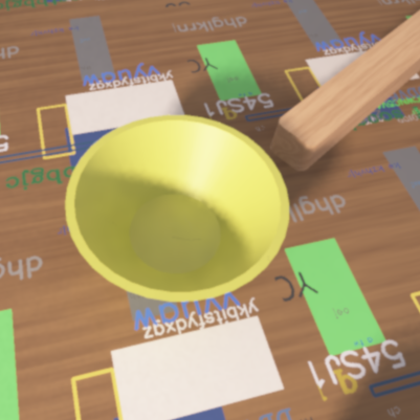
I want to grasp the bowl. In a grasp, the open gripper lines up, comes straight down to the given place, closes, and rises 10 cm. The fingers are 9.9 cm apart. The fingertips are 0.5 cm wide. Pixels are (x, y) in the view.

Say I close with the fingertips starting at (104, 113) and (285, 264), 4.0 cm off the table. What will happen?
The fingers miss it, and close on air.
